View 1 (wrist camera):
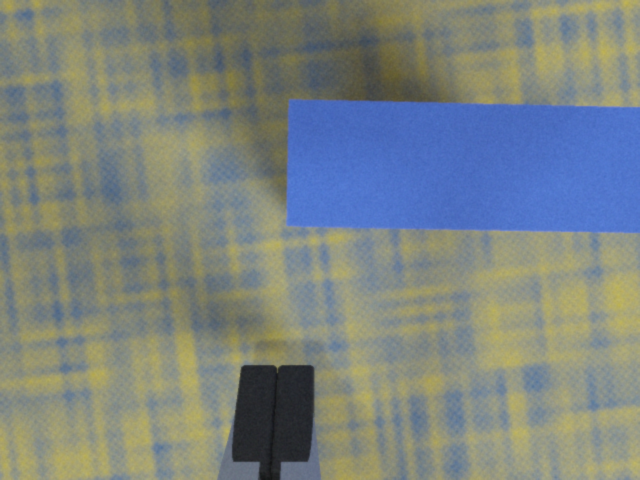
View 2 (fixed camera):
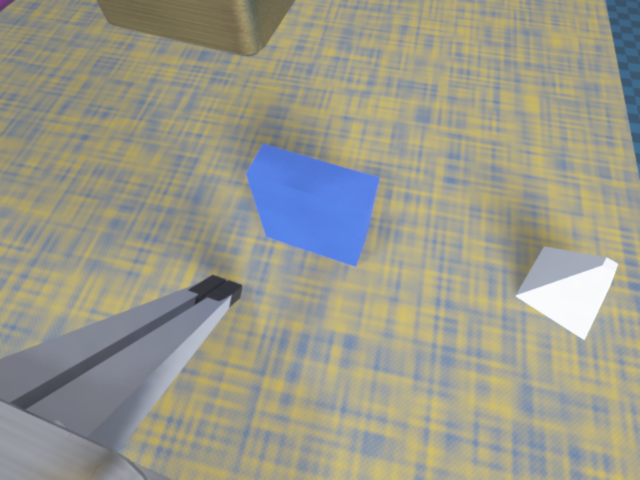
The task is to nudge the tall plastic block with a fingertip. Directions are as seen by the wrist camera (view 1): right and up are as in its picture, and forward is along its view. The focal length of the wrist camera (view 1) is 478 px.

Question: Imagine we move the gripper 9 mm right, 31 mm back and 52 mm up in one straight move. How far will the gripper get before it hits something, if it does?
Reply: About 42 mm

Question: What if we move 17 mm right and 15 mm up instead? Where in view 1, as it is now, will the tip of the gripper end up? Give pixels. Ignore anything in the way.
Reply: (344, 315)
